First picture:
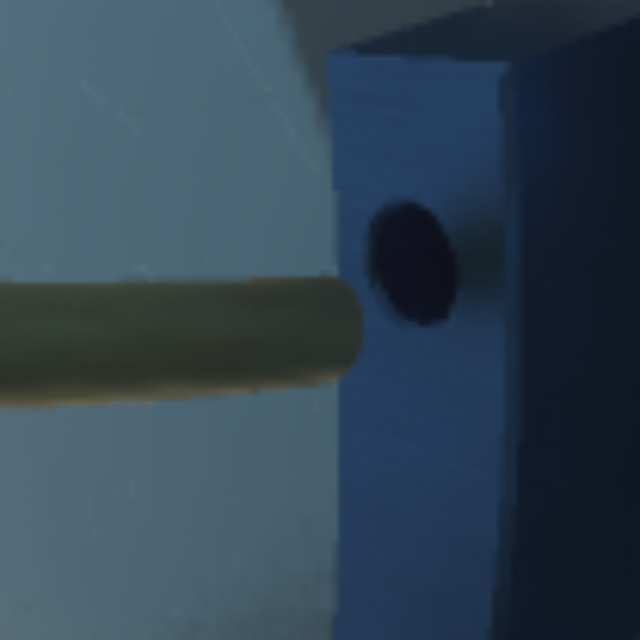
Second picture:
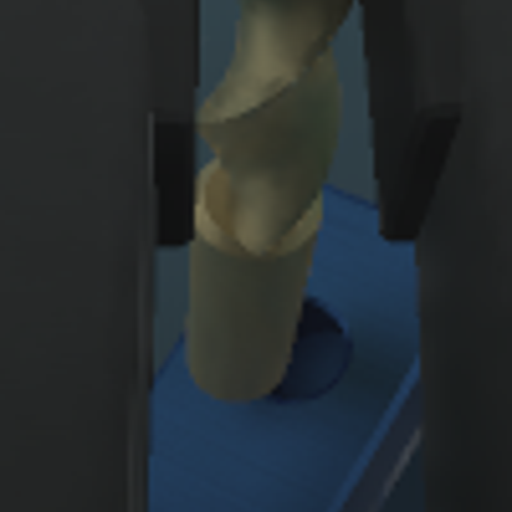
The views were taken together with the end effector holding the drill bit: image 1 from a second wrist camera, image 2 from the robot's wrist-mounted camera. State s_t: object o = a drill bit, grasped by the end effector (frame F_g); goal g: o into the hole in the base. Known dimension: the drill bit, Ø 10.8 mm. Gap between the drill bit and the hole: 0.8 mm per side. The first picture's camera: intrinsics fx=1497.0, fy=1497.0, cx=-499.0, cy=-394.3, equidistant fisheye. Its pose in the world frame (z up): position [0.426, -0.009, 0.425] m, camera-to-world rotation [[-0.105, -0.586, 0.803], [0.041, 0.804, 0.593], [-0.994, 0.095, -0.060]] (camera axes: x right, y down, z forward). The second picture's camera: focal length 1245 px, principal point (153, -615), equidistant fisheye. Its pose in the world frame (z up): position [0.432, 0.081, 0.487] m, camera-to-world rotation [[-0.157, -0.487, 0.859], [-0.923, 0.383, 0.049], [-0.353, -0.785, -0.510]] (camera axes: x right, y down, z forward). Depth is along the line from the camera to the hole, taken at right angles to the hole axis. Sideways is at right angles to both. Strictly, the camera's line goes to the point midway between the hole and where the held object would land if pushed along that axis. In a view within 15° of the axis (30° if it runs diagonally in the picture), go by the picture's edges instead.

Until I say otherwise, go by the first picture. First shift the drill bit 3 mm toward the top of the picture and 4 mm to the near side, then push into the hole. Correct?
Not yet. Swing the drill bit's tail end 11 deg toward the bottom of the picture and 13 deg to the far side, pivoting on its leading end. Then make that move, and guide it straight in.
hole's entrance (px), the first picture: (409, 267)
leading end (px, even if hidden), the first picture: (330, 329)
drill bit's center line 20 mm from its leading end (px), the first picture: (182, 340)
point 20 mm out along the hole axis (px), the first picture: (250, 327)
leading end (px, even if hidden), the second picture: (237, 361)
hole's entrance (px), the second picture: (291, 348)
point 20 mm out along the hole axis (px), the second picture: (256, 322)
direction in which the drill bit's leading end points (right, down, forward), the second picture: [0.02, 0.89, 0.45]
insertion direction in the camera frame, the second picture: [0.27, 0.78, 0.57]
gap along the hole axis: 8 mm
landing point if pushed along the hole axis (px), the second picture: (252, 370)
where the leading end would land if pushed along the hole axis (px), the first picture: (393, 304)
